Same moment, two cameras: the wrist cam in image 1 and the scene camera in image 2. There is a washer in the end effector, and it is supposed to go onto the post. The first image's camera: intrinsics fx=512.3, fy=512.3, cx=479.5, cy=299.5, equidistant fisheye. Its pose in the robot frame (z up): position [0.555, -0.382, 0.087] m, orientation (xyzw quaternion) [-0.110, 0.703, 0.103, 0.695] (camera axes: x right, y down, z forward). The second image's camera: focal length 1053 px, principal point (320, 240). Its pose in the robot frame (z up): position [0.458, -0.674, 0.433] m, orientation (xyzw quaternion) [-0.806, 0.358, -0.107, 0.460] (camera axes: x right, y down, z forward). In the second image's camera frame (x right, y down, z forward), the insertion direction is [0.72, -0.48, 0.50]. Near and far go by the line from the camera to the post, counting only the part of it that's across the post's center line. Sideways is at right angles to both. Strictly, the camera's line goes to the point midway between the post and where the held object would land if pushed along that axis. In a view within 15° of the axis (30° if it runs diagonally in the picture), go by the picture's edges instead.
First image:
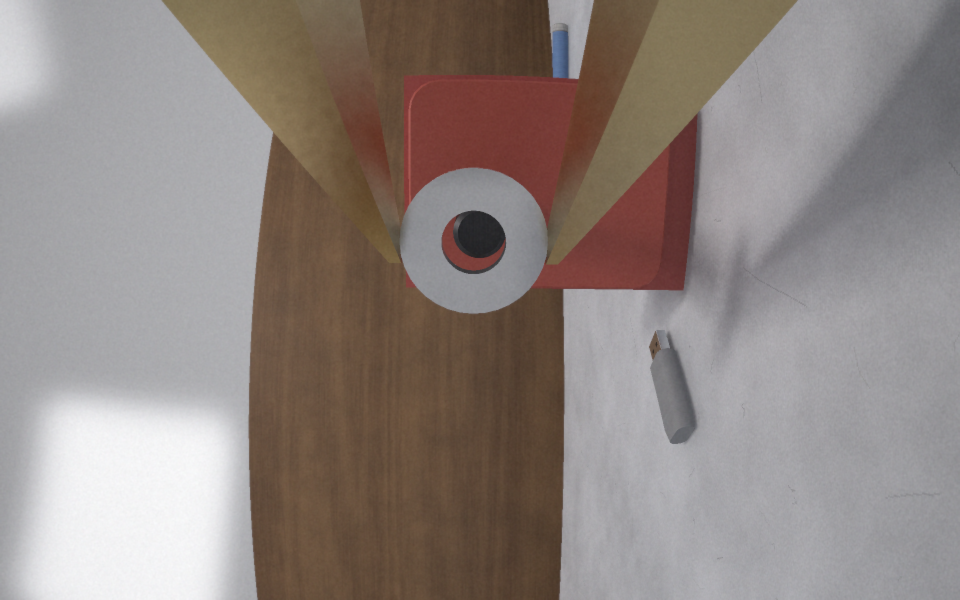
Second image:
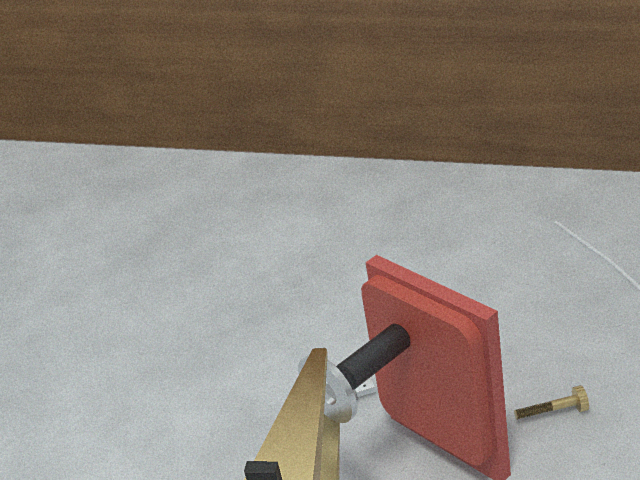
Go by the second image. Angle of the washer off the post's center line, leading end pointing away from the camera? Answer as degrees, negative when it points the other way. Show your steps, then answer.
Leading end at (330, 386)
10 mm back along its center line: (315, 397)
If it were straight, that would be at (315, 397)
The difference has a component of 0.0 px farther from the camera
At about 0.87 px/mm, that's 0.0 / 0.87 = 0.0 mm
Its tail end leans asin(0.0 / 10) = 0° that way
=> 0

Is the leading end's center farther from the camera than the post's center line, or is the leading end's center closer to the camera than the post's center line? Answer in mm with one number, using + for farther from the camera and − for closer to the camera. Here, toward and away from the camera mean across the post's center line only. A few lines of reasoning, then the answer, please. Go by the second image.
Leading end at (330, 386), post at (344, 378)
Gap along the axis ≈ 9.1 mm
Pushed straight on, it lands at (343, 376)
Its miss has a component of 1.0 px closer to the camera
Scale that way ≈ 0.91 px/mm
Offset = 1.0 / 0.91 = 1.1 mm
=> -1.1

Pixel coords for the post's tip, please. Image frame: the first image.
(479, 233)

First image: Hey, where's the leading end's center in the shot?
(473, 239)

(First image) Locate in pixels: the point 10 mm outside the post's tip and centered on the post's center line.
(479, 239)

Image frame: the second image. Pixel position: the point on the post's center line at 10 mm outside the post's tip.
(329, 389)

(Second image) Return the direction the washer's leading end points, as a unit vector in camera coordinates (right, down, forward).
[0.72, -0.48, 0.50]

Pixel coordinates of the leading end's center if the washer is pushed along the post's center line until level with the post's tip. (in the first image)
(473, 233)

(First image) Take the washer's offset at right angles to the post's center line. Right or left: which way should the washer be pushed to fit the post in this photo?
It should be pushed to the right.

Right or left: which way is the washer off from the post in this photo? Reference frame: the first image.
It's off to the left.
